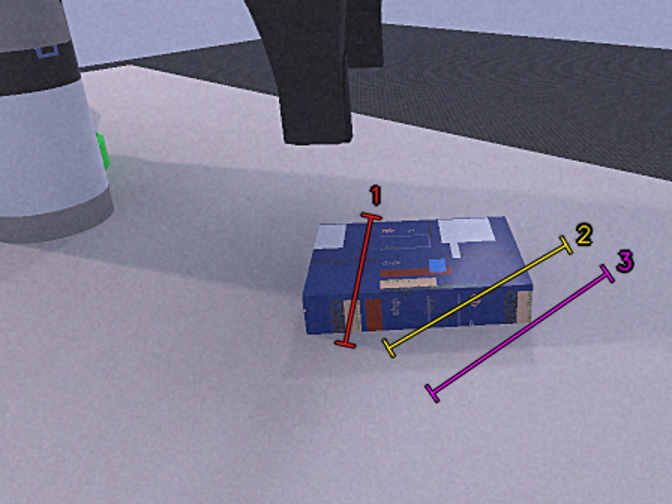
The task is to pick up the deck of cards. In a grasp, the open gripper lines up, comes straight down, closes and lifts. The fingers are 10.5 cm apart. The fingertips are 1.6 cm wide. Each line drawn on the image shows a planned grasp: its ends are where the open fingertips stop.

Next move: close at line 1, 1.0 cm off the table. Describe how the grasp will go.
It's held firmly, and lifts cleanly.
